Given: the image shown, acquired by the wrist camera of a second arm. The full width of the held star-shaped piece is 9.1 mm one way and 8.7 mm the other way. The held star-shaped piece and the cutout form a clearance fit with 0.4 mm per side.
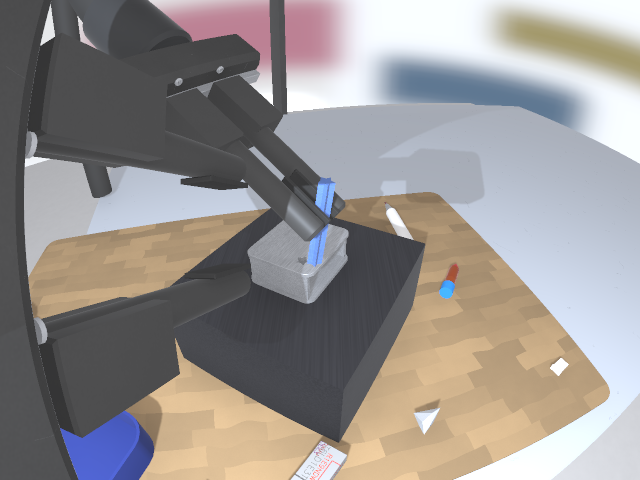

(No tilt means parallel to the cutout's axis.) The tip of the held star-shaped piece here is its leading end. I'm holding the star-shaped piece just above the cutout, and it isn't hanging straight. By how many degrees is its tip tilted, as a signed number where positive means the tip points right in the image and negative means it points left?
-7°
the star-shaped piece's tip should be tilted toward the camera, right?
yes
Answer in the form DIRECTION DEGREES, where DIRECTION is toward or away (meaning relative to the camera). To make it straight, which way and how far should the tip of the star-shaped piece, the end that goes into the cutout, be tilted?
toward 7
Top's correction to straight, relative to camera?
7° away from the camera.
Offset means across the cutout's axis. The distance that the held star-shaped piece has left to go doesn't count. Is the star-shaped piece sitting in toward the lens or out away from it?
in
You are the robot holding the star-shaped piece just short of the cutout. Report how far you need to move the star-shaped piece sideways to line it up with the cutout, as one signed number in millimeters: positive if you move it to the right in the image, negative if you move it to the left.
-7.6 mm
